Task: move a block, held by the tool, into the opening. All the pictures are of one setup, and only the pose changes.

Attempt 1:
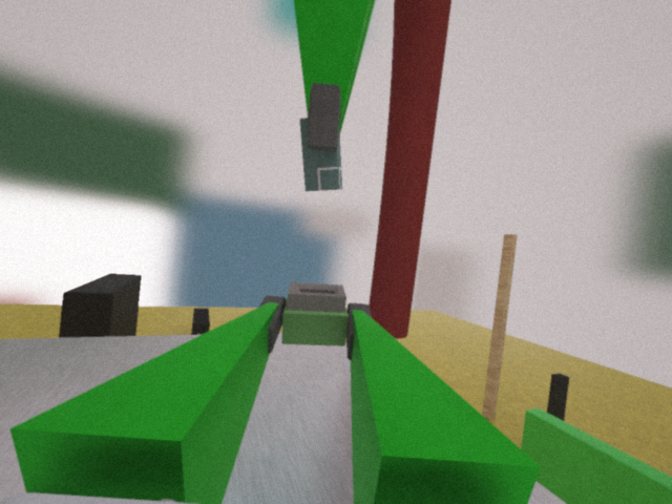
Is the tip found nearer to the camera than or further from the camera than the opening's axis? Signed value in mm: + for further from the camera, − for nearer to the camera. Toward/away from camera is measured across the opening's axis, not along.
5
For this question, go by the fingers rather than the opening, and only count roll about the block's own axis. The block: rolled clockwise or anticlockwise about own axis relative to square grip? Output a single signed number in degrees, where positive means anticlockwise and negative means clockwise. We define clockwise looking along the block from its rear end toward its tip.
-14
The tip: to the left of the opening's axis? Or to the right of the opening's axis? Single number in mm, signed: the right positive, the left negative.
0

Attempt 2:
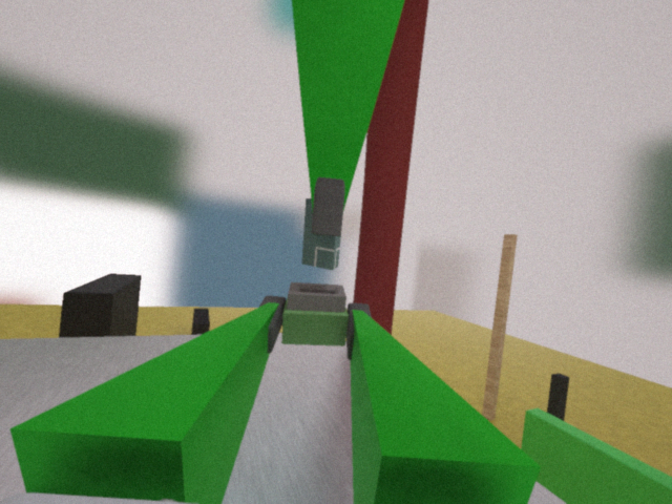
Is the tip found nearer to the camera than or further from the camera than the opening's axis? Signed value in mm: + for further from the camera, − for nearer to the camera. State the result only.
3
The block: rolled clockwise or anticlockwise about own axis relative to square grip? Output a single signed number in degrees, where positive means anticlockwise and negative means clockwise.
-26
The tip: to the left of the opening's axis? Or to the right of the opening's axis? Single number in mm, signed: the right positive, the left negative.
0

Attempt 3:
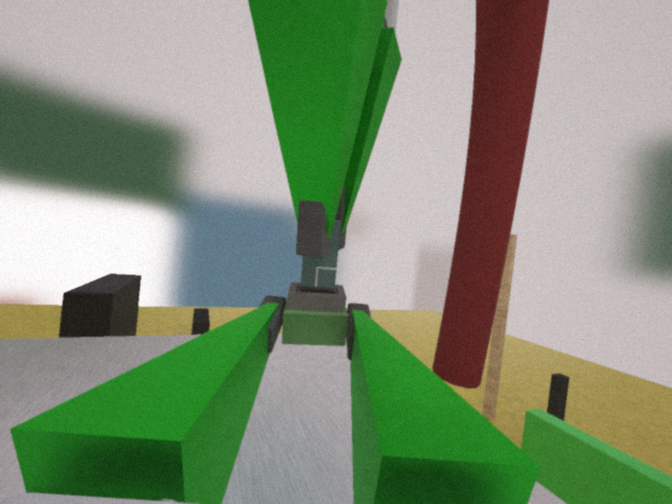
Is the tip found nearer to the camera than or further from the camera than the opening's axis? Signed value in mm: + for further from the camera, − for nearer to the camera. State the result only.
0
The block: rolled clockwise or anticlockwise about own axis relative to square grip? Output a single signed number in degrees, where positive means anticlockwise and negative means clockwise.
24
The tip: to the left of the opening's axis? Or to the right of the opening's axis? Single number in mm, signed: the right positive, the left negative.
0

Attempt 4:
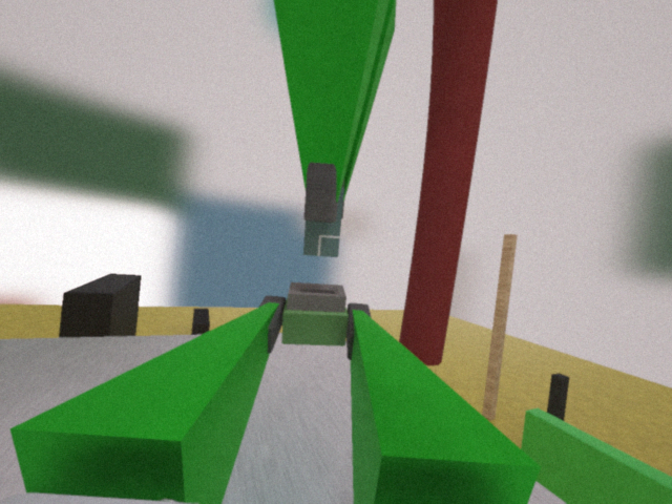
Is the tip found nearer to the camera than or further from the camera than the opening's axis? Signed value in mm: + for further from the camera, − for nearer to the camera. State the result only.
0
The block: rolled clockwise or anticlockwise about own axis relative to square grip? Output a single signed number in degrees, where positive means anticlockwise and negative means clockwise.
14
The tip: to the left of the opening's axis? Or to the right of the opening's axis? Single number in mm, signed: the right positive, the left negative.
0

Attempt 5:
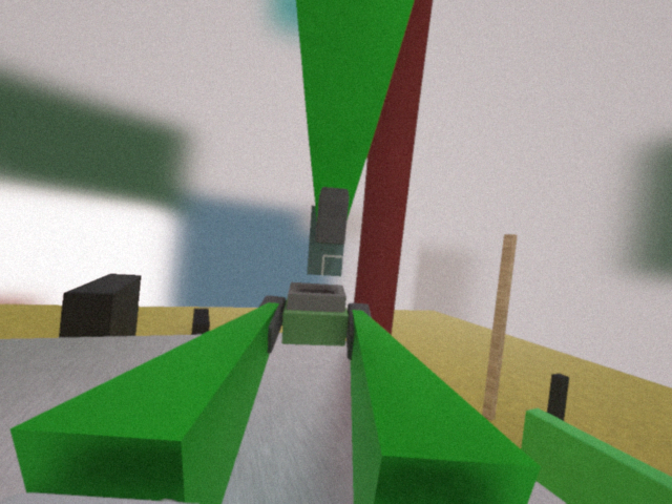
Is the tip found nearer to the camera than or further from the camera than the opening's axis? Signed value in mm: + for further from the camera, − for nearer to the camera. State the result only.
0
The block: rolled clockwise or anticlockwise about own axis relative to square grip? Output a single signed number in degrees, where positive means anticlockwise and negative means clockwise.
0
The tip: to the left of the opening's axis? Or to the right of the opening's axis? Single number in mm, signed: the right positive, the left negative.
3

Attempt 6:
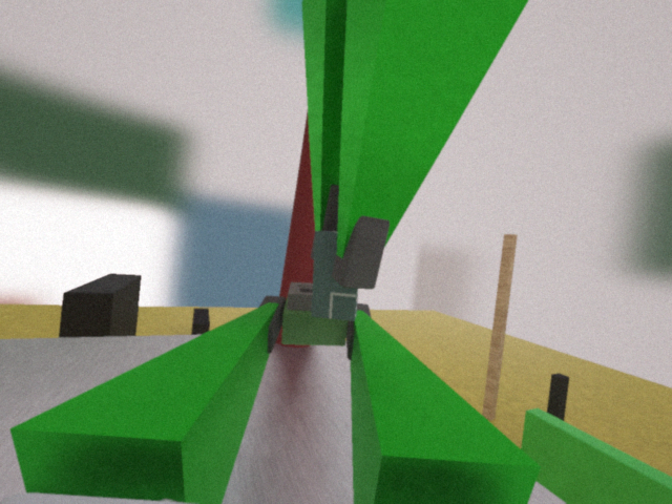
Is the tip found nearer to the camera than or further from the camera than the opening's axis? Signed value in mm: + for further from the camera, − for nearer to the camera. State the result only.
-31
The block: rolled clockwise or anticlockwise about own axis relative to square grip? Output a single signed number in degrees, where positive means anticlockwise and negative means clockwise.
-32
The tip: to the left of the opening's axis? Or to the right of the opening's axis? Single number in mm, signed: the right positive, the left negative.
8

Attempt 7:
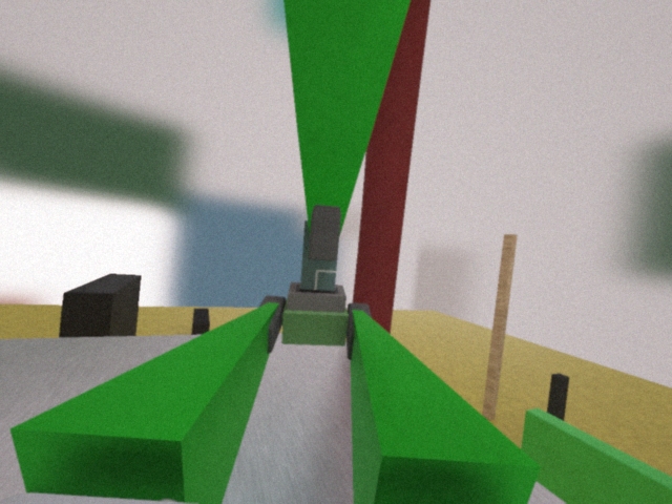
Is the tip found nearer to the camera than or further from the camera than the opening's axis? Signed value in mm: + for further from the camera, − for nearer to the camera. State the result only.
0
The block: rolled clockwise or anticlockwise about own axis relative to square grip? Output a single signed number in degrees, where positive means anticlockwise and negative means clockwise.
0
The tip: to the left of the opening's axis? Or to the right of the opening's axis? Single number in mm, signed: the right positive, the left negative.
0

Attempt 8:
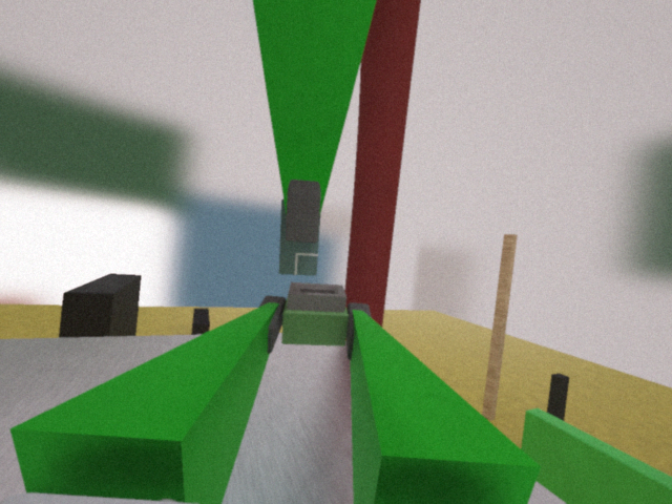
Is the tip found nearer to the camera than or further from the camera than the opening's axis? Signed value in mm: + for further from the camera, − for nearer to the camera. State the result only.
-9
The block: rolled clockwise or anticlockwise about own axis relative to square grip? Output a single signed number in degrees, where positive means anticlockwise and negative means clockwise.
0
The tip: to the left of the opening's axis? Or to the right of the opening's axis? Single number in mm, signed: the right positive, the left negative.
-9
